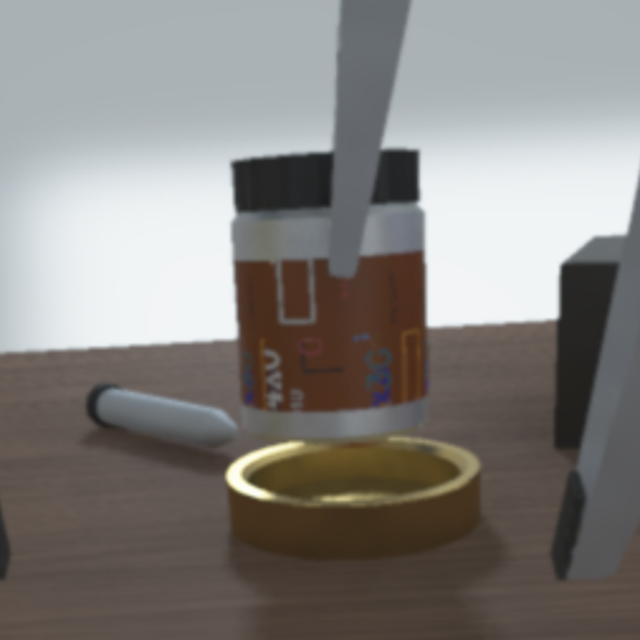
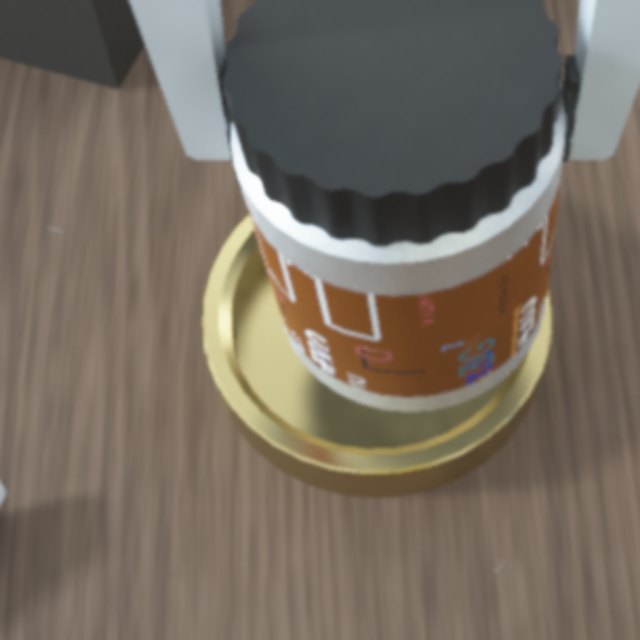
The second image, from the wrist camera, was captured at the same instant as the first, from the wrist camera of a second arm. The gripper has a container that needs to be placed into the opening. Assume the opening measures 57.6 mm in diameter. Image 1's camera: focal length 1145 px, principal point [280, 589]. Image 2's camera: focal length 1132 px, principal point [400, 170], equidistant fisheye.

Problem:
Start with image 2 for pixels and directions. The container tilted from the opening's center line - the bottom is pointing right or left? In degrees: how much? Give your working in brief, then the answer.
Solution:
Bottom at [413, 293]
50 mm back along its center line: [398, 128]
If it were straight, that would be at [416, 127]
The difference has a component of 18.7 px left
At about 6.88 px/mm, that's 18.7 / 6.88 = 2.7 mm
Its top leans asin(2.7 / 50) = 3° that way, so its bottom points right
So: right, 3°
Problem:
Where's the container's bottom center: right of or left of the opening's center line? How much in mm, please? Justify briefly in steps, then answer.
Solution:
Bottom at [413, 293], opening at [376, 306]
Gap along the axis ≈ 12.7 mm
Pushed straight in, it lands at [412, 325]
Its miss has a component of 36.0 px right
Scale that way ≈ 5.19 px/mm
Offset = 36.0 / 5.19 = 6.9 mm
So: right, 6.9 mm
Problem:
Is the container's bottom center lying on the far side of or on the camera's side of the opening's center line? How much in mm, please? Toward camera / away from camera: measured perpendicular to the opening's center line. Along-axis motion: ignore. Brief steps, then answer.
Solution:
Image 2: bottom at [413, 293], opening at [376, 306]
Image 1: bottom at [335, 427], opening at [352, 467]
Let g be the gap along the axis, d the offset away from image 2's camera, and s the offset to the right in image 2
s ≈ 6.9 mm
In image 2 it looks 2.1 mm out along the axis: 0.47 g + 0.88 d - 0.03 s = 2.1
In image 1 it looks 10.4 mm out along the axis: 0.96 g + 0.01 d - 0.26 s = 10.4
Solving: g = 12.7 mm, d = -4.2 mm
So: camera's side, 4.2 mm
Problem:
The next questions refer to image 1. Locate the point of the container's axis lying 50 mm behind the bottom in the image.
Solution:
[327, 227]
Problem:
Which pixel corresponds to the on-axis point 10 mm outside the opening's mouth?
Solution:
[351, 430]
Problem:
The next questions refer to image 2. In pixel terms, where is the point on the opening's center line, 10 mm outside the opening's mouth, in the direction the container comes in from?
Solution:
[375, 281]
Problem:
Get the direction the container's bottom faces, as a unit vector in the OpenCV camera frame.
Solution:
[0.05, 0.57, 0.82]
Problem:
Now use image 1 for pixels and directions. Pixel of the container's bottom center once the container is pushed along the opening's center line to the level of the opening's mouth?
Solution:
[337, 474]
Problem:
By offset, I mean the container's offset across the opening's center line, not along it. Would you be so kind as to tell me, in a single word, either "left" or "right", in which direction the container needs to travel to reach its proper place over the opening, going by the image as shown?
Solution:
right
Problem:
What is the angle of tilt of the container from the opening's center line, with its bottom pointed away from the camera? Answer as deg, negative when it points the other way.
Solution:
-3
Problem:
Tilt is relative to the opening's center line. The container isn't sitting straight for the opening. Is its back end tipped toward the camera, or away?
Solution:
Away
